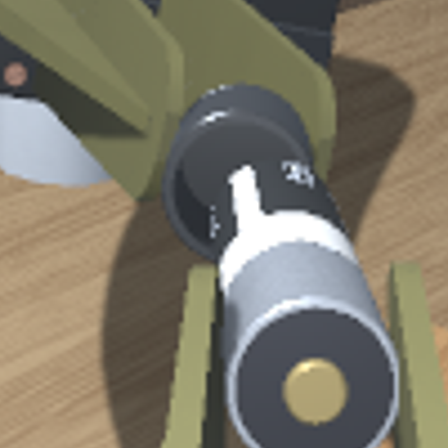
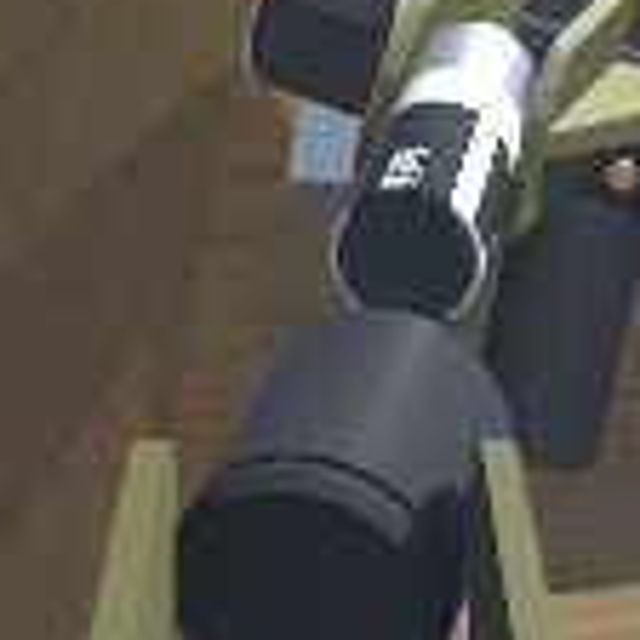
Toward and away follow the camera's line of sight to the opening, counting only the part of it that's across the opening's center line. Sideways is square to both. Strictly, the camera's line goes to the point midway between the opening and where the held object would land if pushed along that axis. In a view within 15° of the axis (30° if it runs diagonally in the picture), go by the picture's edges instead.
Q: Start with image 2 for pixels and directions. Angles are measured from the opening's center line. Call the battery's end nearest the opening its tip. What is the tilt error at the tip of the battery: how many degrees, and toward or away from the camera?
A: 2° toward the camera

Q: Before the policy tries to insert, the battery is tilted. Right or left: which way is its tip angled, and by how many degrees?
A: Right, 3 degrees

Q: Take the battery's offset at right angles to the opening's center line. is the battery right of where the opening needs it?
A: no

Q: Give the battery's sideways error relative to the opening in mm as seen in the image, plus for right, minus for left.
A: -4 mm
